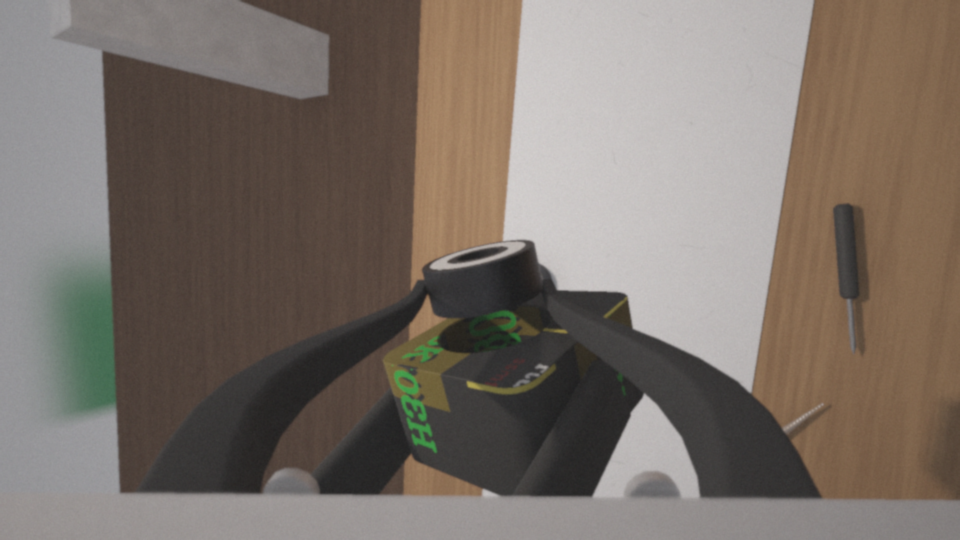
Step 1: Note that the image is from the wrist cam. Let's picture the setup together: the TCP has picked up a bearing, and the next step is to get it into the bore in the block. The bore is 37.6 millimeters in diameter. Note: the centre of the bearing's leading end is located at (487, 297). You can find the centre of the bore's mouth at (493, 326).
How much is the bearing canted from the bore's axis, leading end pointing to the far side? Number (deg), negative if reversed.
-2
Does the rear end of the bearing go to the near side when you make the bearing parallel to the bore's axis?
Yes
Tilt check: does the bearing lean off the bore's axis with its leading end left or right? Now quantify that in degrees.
0°
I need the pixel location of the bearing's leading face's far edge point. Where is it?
(484, 284)
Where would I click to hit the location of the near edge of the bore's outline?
(498, 348)
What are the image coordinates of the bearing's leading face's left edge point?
(432, 310)
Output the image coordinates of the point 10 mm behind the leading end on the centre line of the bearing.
(480, 268)
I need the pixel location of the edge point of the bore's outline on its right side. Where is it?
(549, 313)
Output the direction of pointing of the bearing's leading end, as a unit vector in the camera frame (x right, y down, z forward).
[0.23, 0.95, 0.20]
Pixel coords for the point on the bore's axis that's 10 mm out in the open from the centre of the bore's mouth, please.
(486, 298)
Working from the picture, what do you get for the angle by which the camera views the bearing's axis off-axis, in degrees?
75
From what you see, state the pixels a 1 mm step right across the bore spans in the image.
3.0
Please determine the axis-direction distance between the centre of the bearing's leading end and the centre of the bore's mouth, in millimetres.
10
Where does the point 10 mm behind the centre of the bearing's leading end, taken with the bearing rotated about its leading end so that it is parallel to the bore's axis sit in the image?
(480, 268)
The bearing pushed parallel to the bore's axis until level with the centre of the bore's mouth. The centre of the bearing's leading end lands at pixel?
(494, 326)
